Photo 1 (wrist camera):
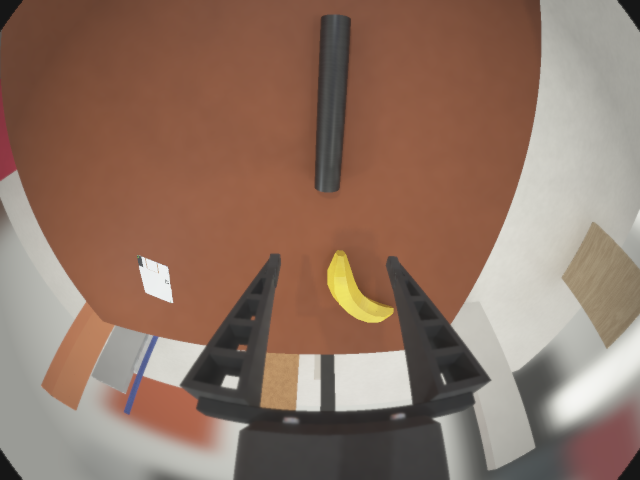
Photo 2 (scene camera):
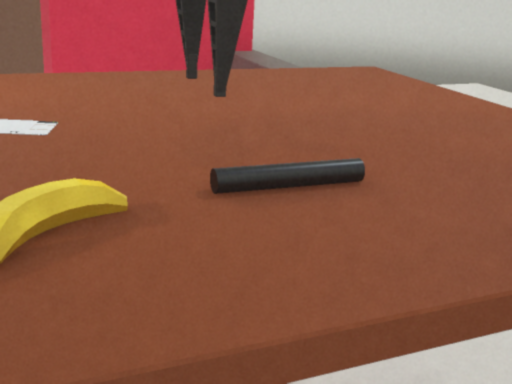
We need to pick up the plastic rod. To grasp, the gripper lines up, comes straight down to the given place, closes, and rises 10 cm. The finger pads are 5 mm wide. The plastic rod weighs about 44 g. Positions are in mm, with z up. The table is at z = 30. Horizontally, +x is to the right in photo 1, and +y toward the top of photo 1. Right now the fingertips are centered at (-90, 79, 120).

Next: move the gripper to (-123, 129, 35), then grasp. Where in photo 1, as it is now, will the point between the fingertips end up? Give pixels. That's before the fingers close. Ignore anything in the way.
(290, 140)

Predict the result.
A finger hits the plastic rod on the way in.

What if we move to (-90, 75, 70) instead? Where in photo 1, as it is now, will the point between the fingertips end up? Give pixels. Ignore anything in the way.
(331, 220)

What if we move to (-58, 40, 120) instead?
(376, 301)

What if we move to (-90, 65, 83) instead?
(331, 241)

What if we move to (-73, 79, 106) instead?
(359, 245)

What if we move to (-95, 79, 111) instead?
(325, 250)

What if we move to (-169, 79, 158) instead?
(186, 303)

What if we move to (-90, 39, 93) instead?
(331, 276)

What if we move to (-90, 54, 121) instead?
(333, 289)
